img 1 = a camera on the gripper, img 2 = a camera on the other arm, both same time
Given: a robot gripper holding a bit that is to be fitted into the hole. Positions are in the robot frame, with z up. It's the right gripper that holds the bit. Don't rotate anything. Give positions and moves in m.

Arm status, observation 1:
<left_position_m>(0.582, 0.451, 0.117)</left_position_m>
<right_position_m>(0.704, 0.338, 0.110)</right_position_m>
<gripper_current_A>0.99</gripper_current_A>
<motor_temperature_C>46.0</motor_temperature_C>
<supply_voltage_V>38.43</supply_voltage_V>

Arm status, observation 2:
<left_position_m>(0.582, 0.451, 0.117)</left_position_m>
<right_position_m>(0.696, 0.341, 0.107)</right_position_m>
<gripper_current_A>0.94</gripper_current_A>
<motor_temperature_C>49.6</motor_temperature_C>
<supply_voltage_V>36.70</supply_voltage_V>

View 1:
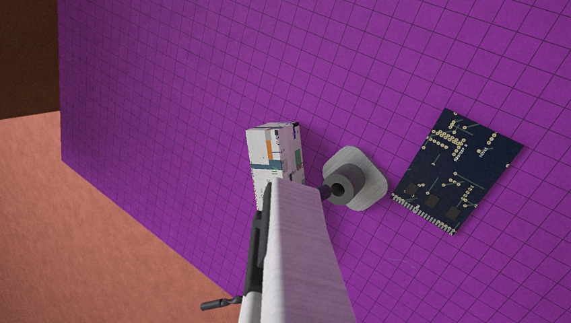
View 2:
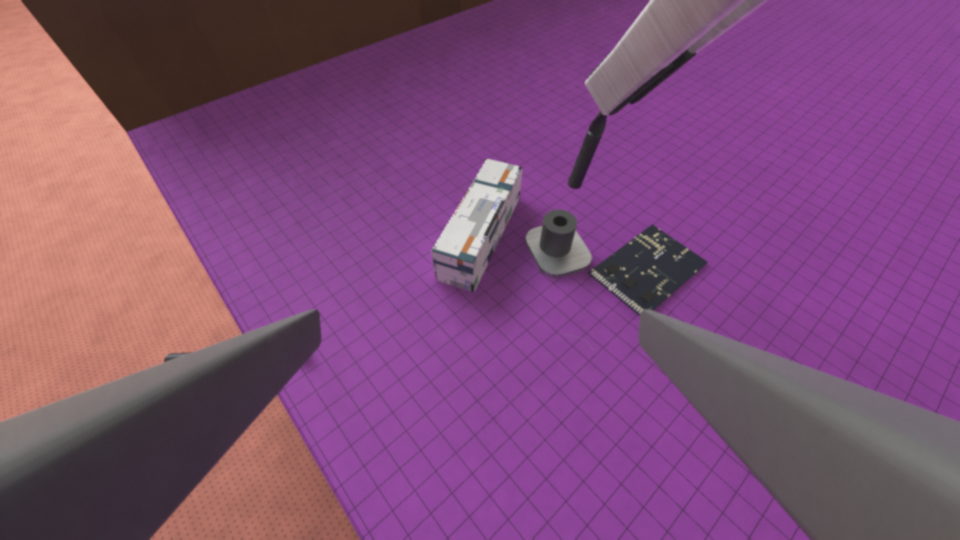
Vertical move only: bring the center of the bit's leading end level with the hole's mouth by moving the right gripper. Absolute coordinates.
(0.696, 0.341, 0.083)

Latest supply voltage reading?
36.70 V
